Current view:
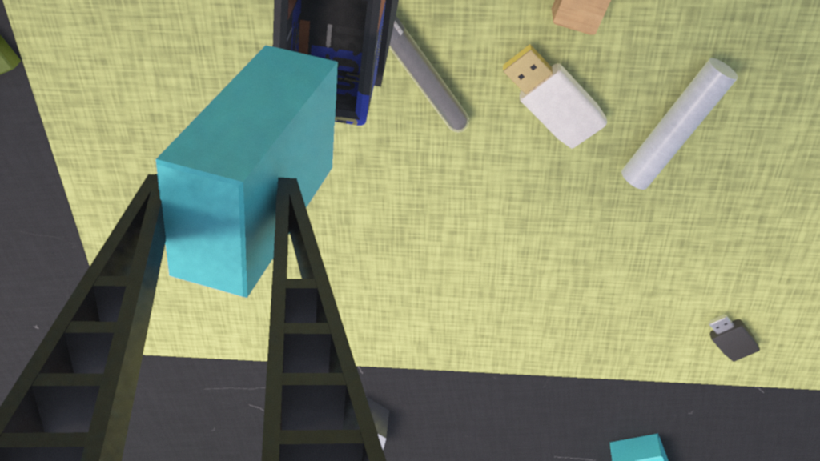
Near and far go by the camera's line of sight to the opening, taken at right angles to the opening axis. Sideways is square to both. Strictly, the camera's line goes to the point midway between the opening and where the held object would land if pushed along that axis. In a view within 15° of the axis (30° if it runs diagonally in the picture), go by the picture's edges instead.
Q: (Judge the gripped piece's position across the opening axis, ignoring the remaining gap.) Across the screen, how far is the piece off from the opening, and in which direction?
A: 1 mm to the left
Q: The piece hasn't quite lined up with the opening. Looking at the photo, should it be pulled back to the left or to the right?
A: It should be pulled back to the right.
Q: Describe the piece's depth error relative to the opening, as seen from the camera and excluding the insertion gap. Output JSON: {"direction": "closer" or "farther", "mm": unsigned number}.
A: {"direction": "farther", "mm": 6}
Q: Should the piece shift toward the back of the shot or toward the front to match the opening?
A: Toward the front
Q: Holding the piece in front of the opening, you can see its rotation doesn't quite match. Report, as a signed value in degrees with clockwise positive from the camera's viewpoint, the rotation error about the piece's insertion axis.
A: -2 degrees
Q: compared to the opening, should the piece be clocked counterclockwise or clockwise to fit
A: clockwise
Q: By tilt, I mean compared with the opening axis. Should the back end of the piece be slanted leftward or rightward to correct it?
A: It should be slanted rightward.
